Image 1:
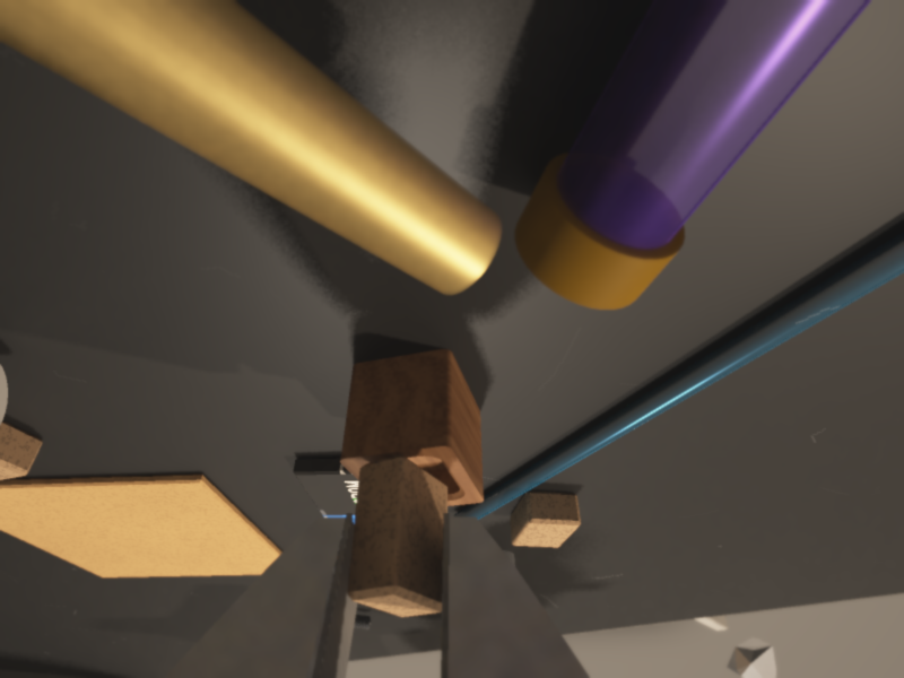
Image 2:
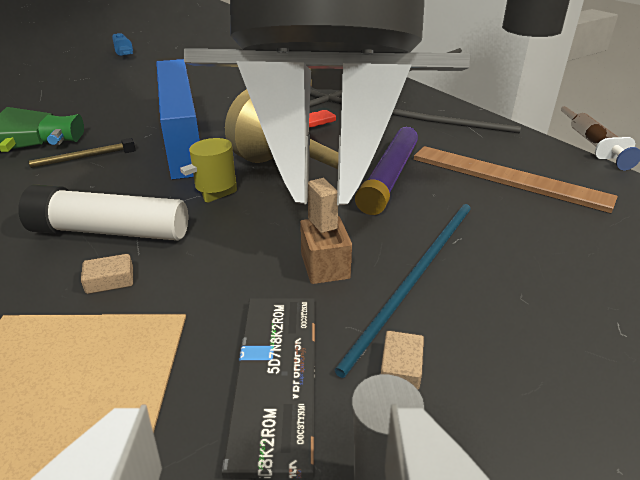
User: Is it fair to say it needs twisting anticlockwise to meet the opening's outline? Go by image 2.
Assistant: No

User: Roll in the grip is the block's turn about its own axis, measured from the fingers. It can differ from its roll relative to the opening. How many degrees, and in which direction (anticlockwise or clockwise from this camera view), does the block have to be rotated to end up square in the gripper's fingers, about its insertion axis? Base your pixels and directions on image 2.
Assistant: 30°, clockwise

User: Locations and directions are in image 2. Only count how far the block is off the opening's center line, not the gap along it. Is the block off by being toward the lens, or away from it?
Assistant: Away from the lens, 5.6 mm.

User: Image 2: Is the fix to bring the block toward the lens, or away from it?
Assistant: Toward the lens, 5.6 mm.

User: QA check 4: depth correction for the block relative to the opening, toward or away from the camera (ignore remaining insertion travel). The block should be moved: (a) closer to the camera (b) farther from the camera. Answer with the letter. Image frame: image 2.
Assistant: a

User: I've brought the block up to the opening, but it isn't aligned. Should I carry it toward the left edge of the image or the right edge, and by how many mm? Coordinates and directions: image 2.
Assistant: The right edge, 1.4 mm
